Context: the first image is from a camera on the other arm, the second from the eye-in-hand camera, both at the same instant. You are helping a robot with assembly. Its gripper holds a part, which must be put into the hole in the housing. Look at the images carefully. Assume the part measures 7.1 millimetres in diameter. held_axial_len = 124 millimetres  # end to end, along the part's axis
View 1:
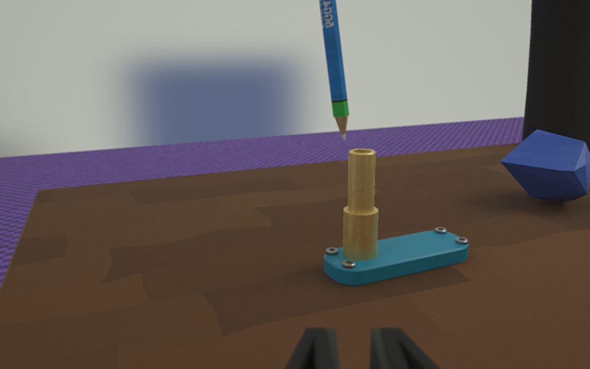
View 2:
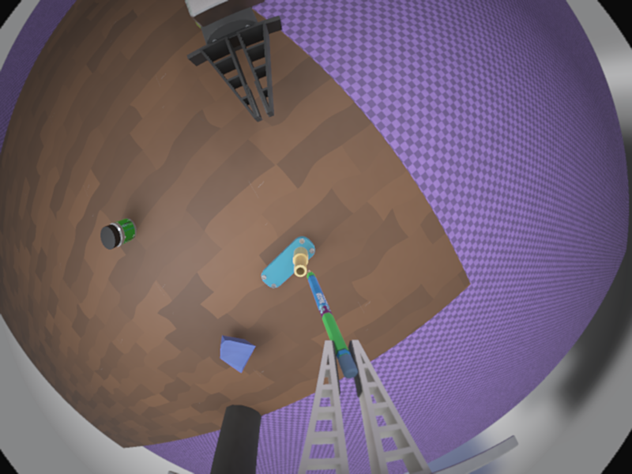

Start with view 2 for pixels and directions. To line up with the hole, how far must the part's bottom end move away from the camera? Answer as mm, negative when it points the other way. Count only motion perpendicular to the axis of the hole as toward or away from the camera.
3.2
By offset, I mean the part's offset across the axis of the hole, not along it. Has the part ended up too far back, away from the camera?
No
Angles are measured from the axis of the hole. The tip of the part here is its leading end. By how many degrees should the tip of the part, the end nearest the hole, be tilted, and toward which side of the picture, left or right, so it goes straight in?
8° to the right
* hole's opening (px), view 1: (362, 151)
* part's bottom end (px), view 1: (344, 140)
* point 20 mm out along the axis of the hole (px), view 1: (363, 106)
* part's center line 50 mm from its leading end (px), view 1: (330, 24)
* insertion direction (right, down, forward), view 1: [0.01, 0.96, 0.27]
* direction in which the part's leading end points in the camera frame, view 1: [0.14, 0.97, 0.21]
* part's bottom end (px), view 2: (308, 270)
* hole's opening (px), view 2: (300, 271)
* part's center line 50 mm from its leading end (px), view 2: (319, 297)
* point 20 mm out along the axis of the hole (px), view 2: (300, 280)
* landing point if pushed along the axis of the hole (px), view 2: (308, 267)
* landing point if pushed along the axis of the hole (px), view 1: (343, 151)
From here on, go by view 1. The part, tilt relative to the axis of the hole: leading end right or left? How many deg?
right, 8 degrees
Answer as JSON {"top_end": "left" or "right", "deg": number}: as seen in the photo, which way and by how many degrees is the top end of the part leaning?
{"top_end": "left", "deg": 8}
